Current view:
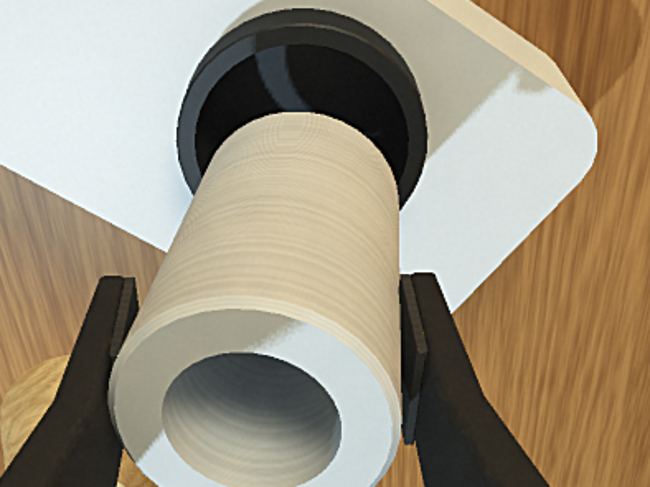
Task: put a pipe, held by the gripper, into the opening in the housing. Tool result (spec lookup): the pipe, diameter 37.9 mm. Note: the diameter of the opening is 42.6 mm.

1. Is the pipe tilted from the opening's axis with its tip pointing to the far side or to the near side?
Far side
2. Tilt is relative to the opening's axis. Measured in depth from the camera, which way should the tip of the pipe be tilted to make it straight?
Toward the camera
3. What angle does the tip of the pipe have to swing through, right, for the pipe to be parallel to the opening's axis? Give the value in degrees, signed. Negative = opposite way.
-4
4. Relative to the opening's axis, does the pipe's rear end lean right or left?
Left
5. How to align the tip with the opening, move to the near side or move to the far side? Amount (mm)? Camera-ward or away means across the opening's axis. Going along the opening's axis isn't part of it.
6.6 mm to the near side
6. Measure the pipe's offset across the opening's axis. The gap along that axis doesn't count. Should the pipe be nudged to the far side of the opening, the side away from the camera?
No
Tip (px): (299, 205)
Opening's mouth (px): (300, 148)
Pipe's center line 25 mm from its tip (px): (284, 272)
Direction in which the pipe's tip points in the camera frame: [0.13, -0.51, 0.85]
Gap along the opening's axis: 11.1 mm
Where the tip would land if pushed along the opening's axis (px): (300, 178)
